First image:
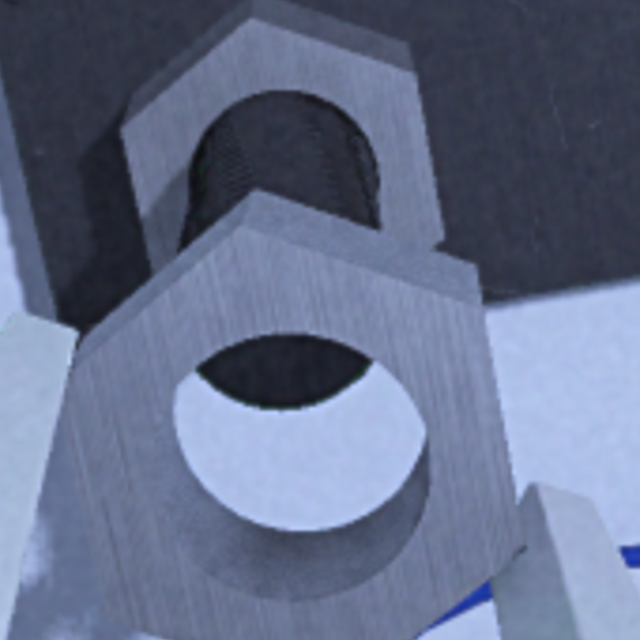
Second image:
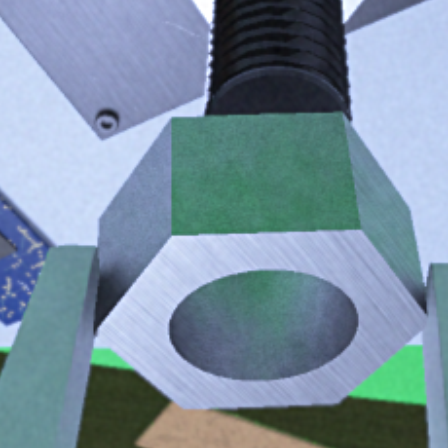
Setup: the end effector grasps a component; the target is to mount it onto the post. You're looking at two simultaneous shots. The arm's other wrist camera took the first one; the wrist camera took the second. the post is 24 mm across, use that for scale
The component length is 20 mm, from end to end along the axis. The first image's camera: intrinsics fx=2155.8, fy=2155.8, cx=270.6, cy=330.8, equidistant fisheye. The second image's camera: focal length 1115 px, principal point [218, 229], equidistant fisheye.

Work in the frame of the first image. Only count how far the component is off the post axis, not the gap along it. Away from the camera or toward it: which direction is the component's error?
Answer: Away from the camera.
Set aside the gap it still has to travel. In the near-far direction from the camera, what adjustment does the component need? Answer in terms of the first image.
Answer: Move it nearer the camera.
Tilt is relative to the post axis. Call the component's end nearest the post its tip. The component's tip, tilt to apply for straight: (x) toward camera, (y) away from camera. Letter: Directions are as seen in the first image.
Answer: x
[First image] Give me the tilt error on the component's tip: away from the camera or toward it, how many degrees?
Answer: Away from the camera, 6°
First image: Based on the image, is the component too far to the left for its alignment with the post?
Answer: No
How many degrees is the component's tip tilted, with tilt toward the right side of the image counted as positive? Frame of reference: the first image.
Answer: 3°
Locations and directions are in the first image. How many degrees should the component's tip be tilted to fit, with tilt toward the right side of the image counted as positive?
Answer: -3°
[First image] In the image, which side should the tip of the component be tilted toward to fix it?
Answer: Left
